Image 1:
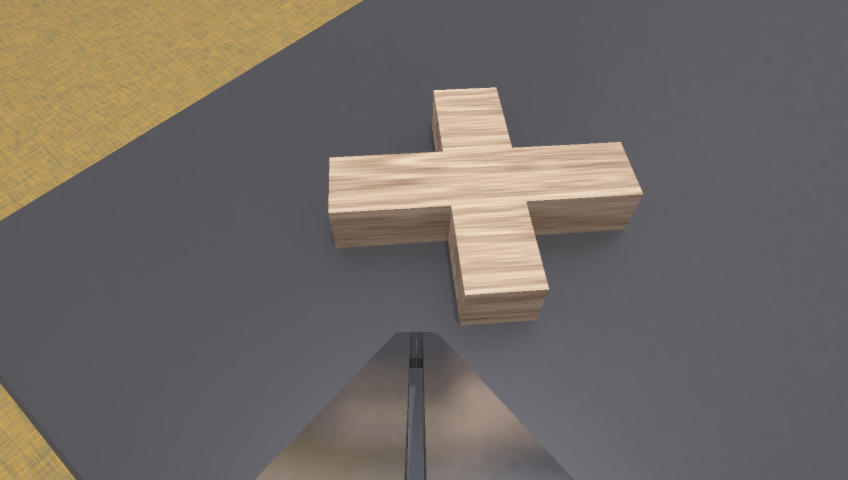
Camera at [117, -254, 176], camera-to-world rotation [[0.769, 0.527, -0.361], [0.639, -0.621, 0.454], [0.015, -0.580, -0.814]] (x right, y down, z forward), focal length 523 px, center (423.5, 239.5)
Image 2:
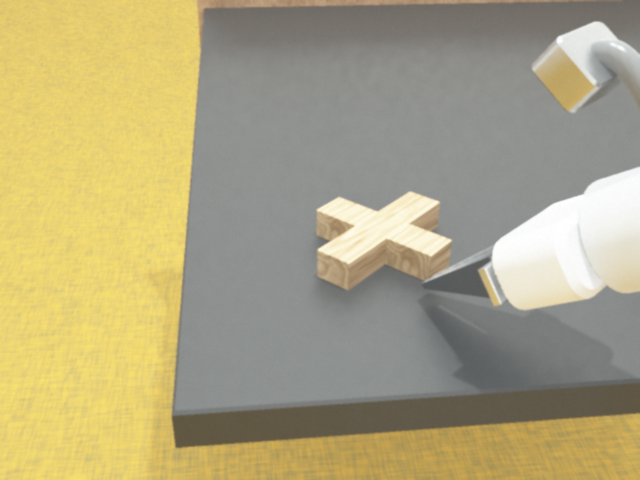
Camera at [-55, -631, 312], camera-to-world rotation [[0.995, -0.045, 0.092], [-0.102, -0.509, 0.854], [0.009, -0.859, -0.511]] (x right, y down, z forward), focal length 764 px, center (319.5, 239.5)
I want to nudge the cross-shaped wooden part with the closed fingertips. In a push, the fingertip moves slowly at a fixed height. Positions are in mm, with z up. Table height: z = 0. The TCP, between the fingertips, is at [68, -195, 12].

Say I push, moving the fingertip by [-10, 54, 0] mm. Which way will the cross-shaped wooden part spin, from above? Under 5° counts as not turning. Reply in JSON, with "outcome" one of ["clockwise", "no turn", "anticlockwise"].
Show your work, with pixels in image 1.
The push goes from [416, 336] to [485, 224].
In image 1, it goes mostly up.
The center of mass is at [480, 194].
The push's line passes right of the center of mass.
Pushing up, right of the center of mass, turns it counterclockwise.
Answer: {"outcome": "anticlockwise"}

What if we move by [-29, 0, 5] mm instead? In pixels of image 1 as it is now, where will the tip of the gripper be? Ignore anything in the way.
[353, 280]
